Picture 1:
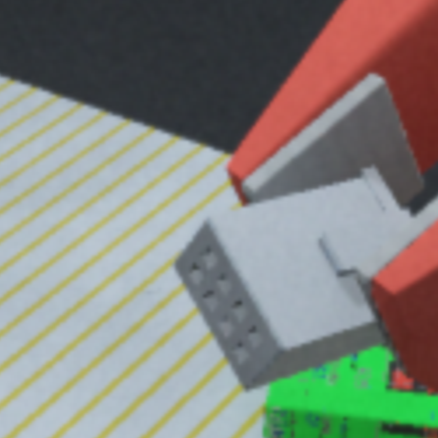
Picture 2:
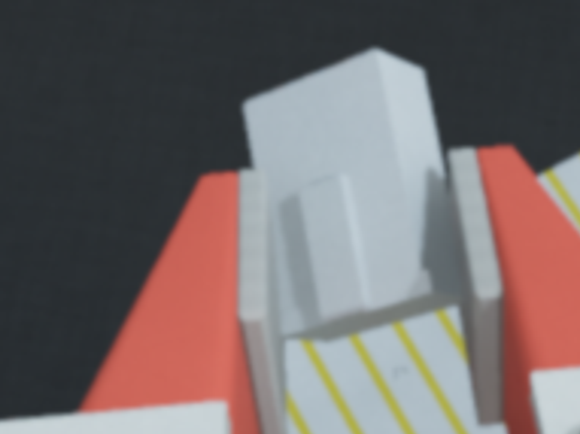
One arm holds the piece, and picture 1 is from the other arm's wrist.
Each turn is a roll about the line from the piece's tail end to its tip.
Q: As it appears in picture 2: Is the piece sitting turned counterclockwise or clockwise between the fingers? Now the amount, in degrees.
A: 31° counterclockwise

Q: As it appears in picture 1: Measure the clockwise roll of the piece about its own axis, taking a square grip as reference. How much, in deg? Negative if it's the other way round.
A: 31
